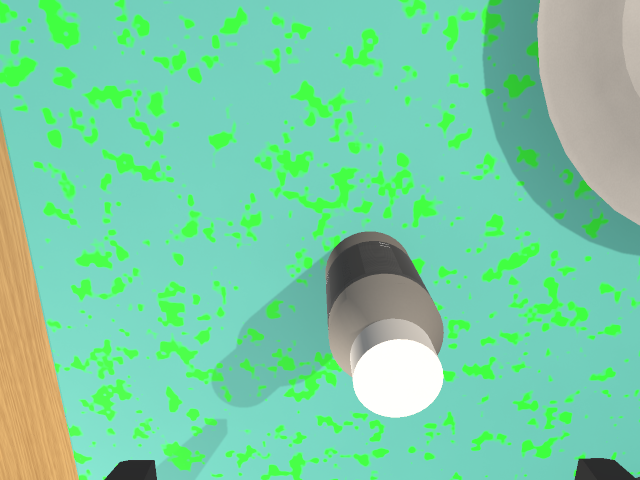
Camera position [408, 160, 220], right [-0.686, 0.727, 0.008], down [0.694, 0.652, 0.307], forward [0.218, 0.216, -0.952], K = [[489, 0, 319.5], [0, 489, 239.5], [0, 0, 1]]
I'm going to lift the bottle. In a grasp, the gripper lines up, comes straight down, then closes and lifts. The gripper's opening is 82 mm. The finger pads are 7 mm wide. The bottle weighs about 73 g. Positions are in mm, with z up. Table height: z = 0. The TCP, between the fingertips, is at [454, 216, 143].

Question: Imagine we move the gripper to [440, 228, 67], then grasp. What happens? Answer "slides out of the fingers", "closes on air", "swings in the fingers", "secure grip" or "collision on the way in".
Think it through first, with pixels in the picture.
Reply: Open fingertips: [277, 295] and [517, 295]
Their height above the table: 67 mm
Way in: clear.
The fingers overlap it by 6 mm from their tips.
They meet a corner or a slope.
That's too steep for friction to hold.
Answer: slides out of the fingers

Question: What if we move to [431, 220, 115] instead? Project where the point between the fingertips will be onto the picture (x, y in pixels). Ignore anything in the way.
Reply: [434, 336]

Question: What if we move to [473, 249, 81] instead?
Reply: [378, 419]

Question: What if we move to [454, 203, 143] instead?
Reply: [316, 431]

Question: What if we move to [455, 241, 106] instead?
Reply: [416, 422]

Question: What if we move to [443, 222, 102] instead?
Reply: [394, 344]

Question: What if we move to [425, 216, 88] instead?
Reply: [418, 268]
